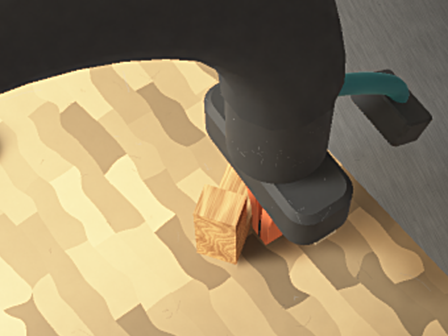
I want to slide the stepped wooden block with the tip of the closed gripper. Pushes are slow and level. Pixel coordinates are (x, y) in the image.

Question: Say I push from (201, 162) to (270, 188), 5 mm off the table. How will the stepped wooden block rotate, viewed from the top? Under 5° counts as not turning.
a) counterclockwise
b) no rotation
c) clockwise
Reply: c
